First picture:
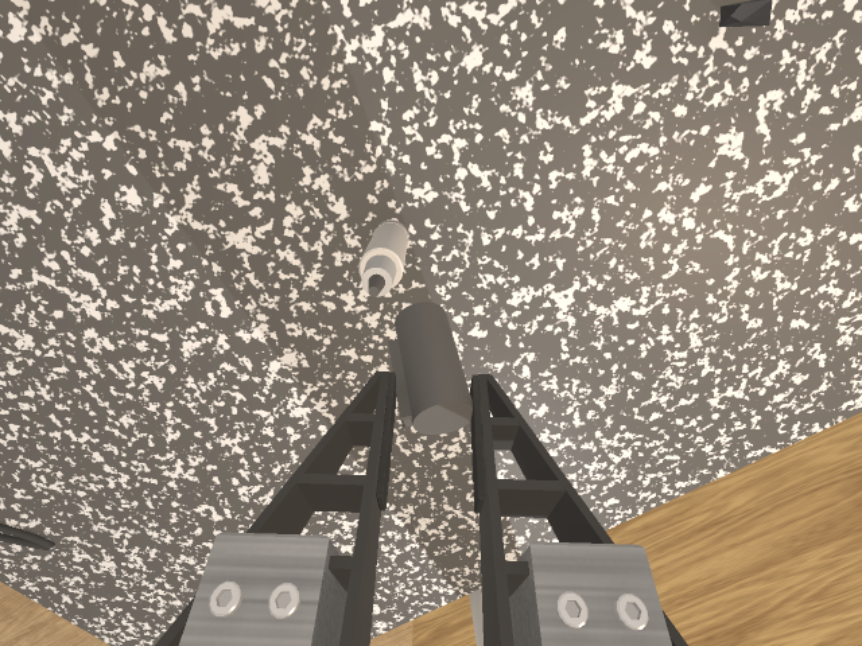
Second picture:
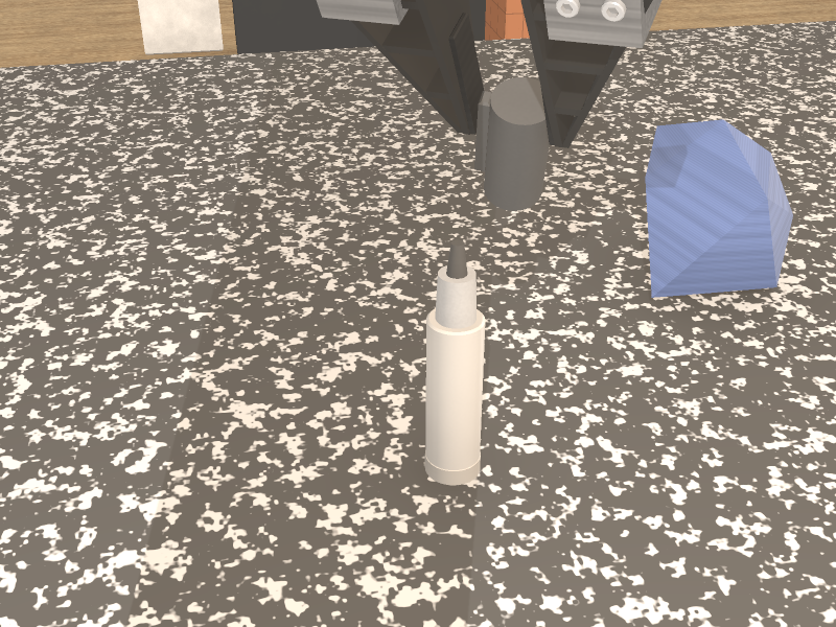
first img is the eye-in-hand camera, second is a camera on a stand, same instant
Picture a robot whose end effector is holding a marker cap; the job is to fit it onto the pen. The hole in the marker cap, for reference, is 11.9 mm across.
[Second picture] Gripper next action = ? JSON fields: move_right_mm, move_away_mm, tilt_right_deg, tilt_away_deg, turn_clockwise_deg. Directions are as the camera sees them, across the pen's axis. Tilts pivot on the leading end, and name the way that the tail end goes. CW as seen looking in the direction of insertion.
{"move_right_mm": -12.9, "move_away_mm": 6.1, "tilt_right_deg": -1, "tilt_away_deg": 26, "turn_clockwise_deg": 0}
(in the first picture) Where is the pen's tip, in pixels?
(373, 291)
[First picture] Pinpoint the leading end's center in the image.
(420, 319)
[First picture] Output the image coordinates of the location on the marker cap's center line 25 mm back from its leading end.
(440, 402)
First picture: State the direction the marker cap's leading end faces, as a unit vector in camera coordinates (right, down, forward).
[-0.19, -0.73, 0.65]
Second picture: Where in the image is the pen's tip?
(457, 242)
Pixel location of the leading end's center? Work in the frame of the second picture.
(512, 188)
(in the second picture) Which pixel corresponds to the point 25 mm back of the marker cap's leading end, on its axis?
(521, 114)
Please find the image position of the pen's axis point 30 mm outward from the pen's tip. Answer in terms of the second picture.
(460, 129)
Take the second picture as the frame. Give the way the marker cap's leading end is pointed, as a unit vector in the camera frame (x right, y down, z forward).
[0.01, 0.53, 0.85]
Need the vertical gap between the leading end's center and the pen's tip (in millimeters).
17.9 mm
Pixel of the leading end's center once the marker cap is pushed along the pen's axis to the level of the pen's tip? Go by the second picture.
(509, 256)
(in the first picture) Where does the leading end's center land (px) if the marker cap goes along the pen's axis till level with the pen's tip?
(421, 295)
